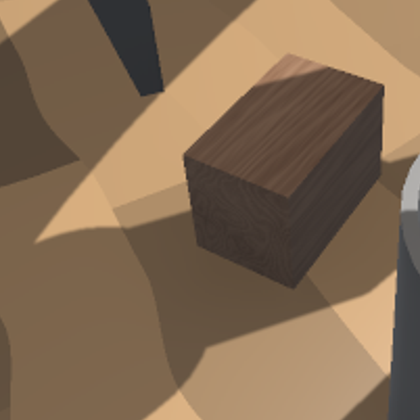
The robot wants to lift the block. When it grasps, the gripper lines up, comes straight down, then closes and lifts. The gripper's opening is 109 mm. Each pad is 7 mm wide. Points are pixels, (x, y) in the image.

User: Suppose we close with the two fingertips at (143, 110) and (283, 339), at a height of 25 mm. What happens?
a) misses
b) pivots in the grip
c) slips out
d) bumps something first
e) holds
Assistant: c
